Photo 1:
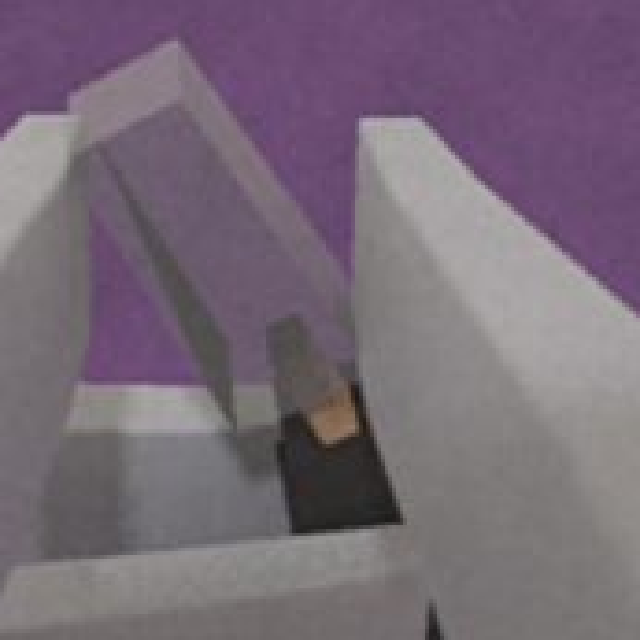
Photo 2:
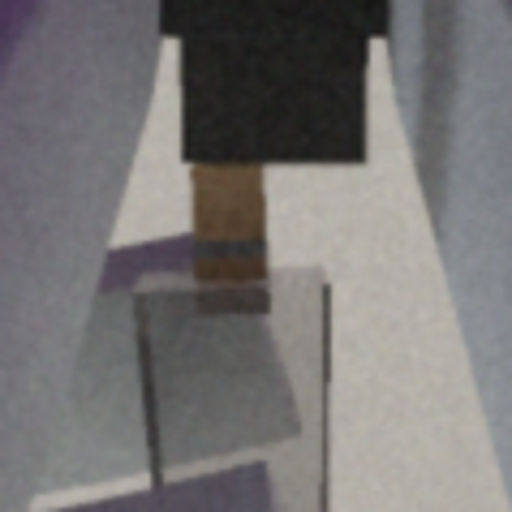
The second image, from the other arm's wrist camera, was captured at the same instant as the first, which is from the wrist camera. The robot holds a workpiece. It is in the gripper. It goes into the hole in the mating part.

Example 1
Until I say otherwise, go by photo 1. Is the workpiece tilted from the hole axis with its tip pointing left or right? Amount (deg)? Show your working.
Tip at (339, 419)
30 mm back along its center line: (205, 221)
If it were straight, that would be at (294, 198)
The difference has a component of 92.3 px left
At about 10.26 px/mm, that's 92.3 / 10.26 = 9.0 mm
Its back end leans asin(9.0 / 30) = 17° that way, so its tip points right
Answer: Right, 17 degrees
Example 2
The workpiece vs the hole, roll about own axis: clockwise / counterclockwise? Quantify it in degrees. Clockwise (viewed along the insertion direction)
Clockwise, 1 degree
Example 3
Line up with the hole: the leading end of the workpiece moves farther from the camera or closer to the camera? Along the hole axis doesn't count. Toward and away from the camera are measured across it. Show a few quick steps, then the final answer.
Photo 1: tip at (339, 419), hole at (336, 409)
Photo 2: tip at (227, 163), hole at (273, 140)
Let g be the gap along the axis, d the offset away from photo 1's camera, and s the offset to the right in photo 1
s ≈ 0.1 mm
In photo 1 it looks -1.2 mm out along the axis: 0.73 g + 0.68 d = -1.2
In photo 2 it looks -4.1 mm across the axis (right is positive): 1.0 d - 0.03 s = -4.1
Solving: g = 2.2 mm, d = -4.1 mm
Answer: Farther
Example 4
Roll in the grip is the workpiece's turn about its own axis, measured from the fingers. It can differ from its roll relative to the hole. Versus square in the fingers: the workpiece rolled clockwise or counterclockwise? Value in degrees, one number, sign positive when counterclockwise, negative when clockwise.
+4
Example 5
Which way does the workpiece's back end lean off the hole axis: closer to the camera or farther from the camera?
Farther
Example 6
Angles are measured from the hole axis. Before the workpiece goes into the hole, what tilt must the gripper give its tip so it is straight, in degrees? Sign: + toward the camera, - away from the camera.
-3°
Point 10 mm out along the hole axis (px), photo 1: (323, 344)
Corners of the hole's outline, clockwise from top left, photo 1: (310, 393), (351, 384), (363, 426), (320, 436)
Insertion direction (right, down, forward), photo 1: [0.21, 0.87, 0.45]
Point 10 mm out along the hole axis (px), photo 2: (273, 244)
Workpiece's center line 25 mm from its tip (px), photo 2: (239, 438)
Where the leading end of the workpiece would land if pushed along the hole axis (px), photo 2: (227, 140)
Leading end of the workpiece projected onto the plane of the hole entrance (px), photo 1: (341, 433)
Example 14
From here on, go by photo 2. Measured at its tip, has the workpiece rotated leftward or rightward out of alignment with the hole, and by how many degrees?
Leftward, 3°
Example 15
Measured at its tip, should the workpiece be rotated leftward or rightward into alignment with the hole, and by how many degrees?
Rightward, 3°
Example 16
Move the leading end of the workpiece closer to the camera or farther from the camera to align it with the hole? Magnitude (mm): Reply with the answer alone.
0.0 mm
